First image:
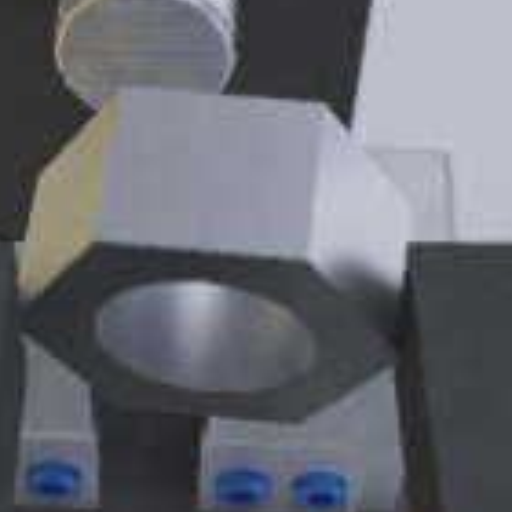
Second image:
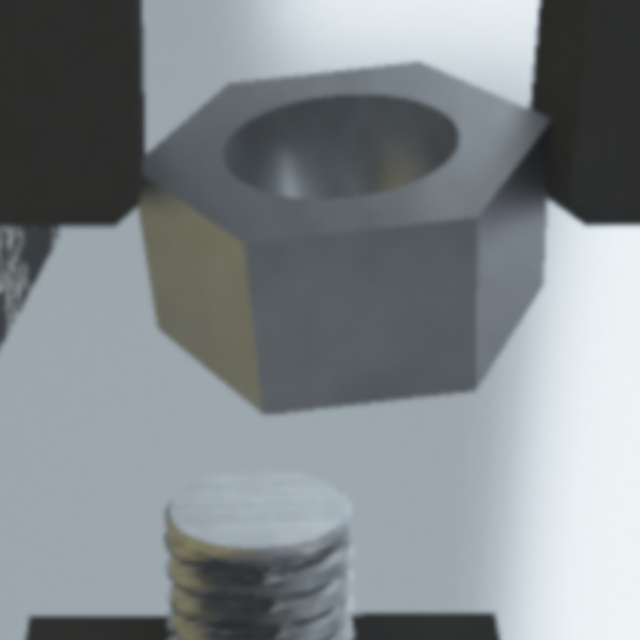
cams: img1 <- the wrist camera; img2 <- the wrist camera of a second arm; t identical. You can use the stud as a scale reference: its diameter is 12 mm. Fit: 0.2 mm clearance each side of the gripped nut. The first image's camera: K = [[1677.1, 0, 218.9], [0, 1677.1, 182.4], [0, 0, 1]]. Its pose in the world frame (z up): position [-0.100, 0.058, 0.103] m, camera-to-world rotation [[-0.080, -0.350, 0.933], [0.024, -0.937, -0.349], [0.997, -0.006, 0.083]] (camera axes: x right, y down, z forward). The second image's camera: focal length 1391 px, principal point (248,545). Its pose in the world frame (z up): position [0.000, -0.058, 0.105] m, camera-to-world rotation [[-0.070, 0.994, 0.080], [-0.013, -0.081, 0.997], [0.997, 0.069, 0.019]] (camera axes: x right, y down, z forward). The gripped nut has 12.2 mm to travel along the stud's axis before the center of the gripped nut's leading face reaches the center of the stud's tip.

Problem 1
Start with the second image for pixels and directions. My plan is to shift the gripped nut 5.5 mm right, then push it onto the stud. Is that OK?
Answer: Not yet. That move goes the wrong way. Tilt the gripped nut's rear end 4° right and 13° farther from the camera, pivoting on its leading end. Shift the gripped nut 5.5 mm left. Then push it straight on.
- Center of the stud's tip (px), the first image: (144,58)
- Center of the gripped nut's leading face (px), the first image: (224,189)
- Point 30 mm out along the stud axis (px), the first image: (110,425)
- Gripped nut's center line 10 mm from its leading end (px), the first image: (204,337)
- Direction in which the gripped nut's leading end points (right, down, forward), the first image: [0.11, -0.83, 0.55]
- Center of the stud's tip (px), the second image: (258,507)
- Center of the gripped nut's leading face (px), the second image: (350,311)
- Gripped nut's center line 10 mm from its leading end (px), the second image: (340,146)
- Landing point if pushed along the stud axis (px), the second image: (347,503)
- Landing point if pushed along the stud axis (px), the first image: (228,59)

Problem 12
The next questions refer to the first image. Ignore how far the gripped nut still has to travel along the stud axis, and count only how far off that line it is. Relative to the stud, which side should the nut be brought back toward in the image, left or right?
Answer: Left

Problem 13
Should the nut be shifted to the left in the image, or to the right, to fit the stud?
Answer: It should be shifted to the left.
